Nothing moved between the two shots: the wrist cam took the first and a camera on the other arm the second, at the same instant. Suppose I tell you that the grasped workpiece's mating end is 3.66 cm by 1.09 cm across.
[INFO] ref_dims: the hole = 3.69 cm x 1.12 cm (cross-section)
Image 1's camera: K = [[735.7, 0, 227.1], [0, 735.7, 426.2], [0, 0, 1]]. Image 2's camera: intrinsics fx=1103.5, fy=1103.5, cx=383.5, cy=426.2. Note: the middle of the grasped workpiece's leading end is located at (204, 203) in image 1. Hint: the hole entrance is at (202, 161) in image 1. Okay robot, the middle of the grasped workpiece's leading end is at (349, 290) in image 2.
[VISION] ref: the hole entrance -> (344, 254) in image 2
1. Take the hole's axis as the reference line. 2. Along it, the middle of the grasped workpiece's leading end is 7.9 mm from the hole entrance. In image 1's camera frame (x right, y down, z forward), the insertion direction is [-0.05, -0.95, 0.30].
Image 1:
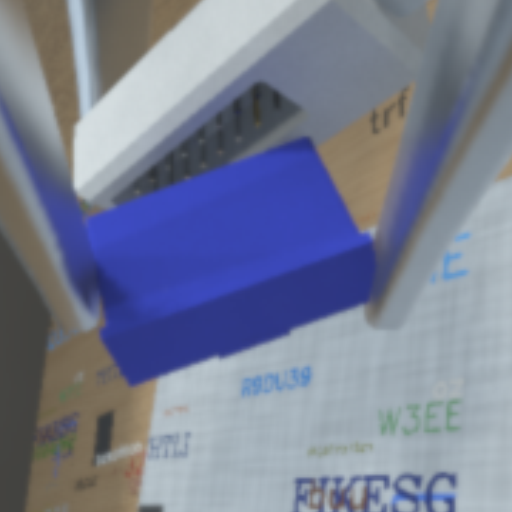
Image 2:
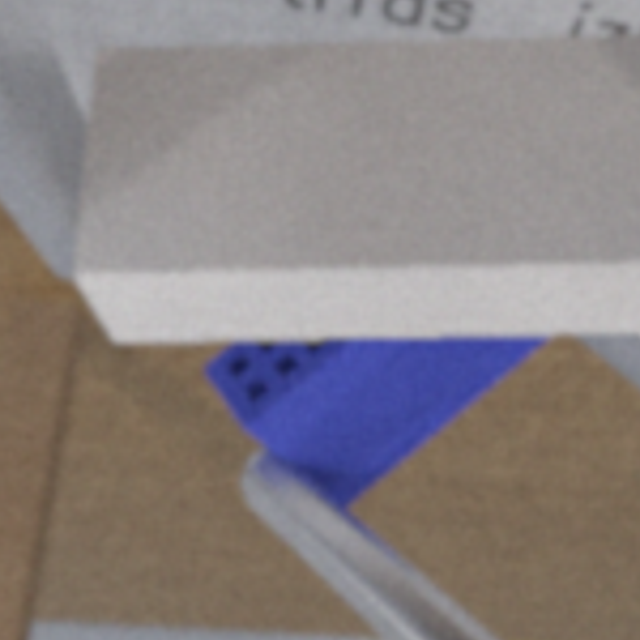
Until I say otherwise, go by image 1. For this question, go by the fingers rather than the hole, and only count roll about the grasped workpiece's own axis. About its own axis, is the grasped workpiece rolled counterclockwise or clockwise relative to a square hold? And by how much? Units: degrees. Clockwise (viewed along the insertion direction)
counterclockwise, 14°

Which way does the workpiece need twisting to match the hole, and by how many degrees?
Counterclockwise, 35°

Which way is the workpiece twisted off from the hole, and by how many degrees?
Clockwise, 35°

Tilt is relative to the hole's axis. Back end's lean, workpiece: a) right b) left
a

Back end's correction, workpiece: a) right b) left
b

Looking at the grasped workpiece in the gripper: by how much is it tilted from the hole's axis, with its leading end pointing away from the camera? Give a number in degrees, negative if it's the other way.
18

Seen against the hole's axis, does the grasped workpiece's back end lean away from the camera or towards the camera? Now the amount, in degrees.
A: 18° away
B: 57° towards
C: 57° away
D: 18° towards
D
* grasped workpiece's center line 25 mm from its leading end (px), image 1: (243, 314)
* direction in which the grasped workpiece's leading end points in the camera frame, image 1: [-0.23, -0.79, 0.57]
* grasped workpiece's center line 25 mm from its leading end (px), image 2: (427, 384)
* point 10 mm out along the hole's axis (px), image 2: (350, 298)
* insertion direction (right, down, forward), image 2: [-0.03, -0.34, -0.94]
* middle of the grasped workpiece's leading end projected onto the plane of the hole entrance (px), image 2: (345, 255)
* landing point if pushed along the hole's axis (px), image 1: (202, 161)
